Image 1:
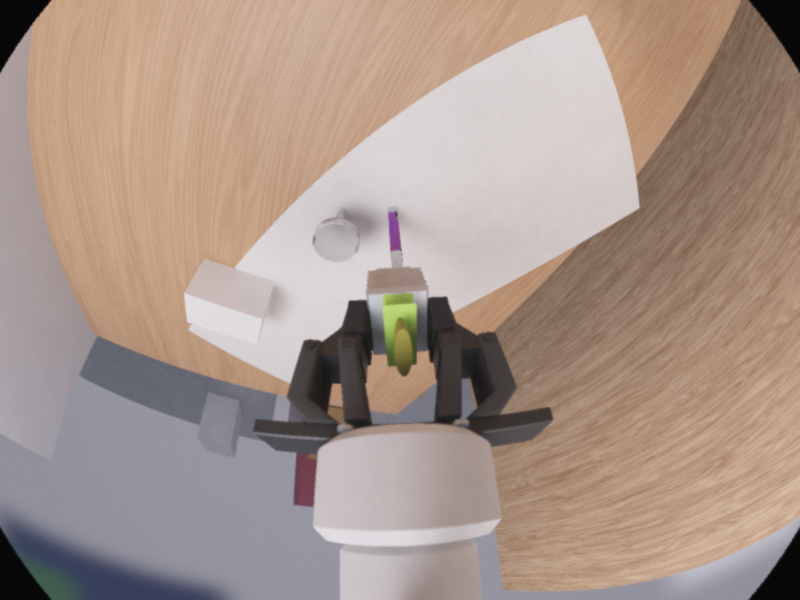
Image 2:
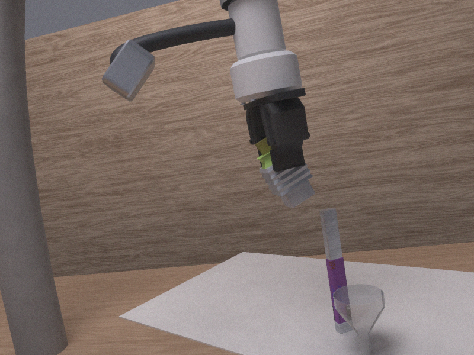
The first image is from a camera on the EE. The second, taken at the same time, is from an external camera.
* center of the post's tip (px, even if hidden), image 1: (400, 299)
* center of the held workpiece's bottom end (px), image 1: (394, 287)
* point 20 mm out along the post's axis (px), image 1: (402, 322)
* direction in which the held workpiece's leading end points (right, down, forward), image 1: [-0.07, -0.43, 0.90]
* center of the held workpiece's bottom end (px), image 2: (300, 199)
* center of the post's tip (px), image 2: (327, 209)
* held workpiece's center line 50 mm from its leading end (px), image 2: (273, 152)
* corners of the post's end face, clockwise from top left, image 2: (318, 210), (331, 207), (336, 208), (323, 211)
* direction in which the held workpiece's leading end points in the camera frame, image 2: [0.50, 0.85, 0.16]
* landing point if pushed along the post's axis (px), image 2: (302, 216)
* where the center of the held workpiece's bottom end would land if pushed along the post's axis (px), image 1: (393, 270)

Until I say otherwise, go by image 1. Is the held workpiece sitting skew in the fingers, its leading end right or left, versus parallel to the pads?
left

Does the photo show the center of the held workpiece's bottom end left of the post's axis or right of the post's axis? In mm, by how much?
left, 3 mm

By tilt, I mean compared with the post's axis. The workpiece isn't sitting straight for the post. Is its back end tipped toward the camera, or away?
Toward

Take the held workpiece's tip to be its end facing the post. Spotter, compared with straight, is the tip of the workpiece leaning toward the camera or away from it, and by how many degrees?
Away from the camera, 21°

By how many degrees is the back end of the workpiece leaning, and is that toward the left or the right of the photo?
2°, toward the right.

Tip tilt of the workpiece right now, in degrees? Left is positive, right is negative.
+2°

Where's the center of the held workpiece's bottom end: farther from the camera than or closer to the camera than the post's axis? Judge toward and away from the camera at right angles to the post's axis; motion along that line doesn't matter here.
closer

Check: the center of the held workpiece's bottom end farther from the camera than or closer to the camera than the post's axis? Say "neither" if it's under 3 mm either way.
closer
